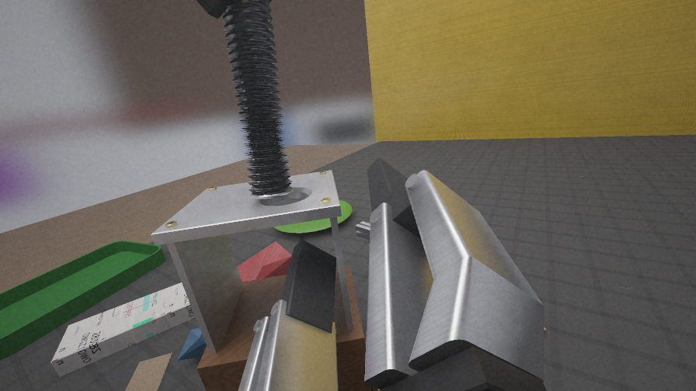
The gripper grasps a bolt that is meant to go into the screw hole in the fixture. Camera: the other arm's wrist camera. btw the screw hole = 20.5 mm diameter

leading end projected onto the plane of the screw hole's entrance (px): [272, 198]
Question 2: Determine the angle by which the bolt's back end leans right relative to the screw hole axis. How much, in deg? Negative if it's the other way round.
5
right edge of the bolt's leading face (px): [291, 191]
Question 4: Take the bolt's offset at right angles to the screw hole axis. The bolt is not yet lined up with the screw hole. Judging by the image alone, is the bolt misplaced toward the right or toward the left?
Toward the left
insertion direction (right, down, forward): [0.12, 0.93, 0.34]
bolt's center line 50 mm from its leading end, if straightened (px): [245, 78]
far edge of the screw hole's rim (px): [284, 189]
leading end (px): [272, 194]
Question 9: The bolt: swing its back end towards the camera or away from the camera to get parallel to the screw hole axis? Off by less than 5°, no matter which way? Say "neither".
towards
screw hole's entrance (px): [286, 195]
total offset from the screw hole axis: 6.2 mm
